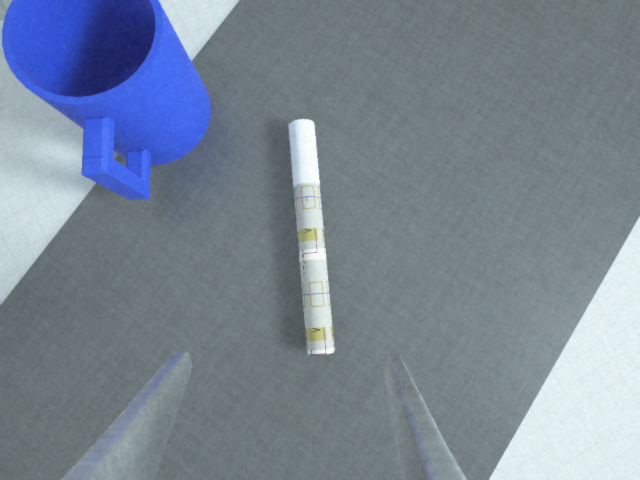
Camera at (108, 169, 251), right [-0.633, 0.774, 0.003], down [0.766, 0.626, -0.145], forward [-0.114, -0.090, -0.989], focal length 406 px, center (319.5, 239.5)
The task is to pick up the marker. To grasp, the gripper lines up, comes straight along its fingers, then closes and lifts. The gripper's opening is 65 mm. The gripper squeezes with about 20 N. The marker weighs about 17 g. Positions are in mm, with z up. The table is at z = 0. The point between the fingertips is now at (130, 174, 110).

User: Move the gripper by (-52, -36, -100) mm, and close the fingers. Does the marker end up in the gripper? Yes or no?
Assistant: Yes
